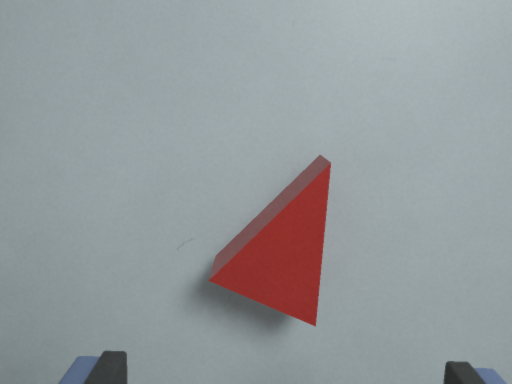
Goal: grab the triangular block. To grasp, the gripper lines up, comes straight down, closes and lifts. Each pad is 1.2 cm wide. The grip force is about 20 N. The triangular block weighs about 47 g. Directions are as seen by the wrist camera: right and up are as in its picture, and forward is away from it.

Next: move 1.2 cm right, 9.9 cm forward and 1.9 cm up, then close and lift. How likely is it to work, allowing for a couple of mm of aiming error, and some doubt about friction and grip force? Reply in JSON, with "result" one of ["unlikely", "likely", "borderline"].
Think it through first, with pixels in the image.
Open fingertips: [210, 255] and [385, 260]
Their height above the table: 0.2 cm
Way in: clear.
The fingers overlap it by 3.1 cm from their tips.
Width at the pads: 4.5 cm
Once gripped, the pads press on it head-on.
Weight: about 47 g
Center of mass: [282, 246], 1.4 cm horizontally from the middle of where it's gripped
The pads can hold that.
Answer: {"result": "likely"}

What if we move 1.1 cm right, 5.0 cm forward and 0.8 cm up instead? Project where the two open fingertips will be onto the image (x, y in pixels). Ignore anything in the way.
[193, 301] and [417, 308]
